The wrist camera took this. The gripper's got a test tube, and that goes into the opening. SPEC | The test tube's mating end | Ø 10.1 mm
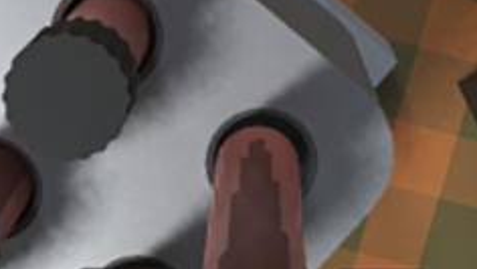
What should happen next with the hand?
It's lined up and straight, so guide it straight in.
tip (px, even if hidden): (257, 164)
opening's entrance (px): (261, 163)
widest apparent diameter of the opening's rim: 98 px
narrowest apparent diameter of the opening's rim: 95 px
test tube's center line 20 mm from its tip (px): (256, 214)
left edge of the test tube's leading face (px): (220, 164)
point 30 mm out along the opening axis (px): (261, 231)
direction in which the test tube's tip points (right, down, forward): [0.09, -0.39, 0.92]
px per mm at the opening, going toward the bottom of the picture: 7.8
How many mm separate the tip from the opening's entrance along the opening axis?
Hard to tell from nearly end-on: probably 0 to 15 mm. A side view would help.
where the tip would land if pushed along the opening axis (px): (257, 158)
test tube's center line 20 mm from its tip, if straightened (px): (256, 208)
